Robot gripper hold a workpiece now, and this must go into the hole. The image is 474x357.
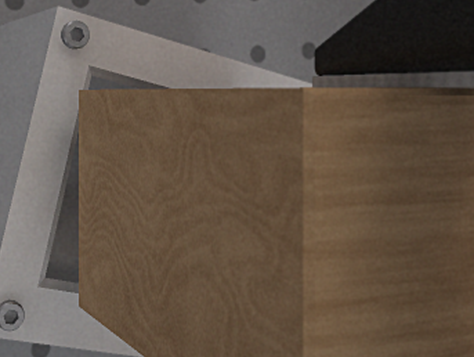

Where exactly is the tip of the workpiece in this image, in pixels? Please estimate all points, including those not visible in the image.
(172, 192)
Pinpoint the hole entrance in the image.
(161, 196)
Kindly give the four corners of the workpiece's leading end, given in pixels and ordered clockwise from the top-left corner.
(80, 94), (255, 94), (255, 281), (80, 300)
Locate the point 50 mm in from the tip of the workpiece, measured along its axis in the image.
(309, 228)
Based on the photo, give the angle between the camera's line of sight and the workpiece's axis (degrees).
28.8 degrees
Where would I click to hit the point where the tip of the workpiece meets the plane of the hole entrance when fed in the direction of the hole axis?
(157, 188)
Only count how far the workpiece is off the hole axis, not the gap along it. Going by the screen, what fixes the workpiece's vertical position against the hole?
Bring it lower
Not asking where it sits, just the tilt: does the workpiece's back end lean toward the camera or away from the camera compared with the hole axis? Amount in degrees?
0.0 degrees
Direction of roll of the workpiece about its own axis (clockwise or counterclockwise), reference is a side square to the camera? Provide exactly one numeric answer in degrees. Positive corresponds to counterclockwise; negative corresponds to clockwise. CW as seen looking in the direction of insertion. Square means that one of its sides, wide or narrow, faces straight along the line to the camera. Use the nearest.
16.0
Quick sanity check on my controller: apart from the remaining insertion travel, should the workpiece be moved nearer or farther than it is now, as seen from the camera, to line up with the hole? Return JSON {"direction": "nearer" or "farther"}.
{"direction": "farther"}
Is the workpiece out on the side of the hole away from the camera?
No
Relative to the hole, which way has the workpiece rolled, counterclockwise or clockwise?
counterclockwise
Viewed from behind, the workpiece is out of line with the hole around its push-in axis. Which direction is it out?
Counterclockwise
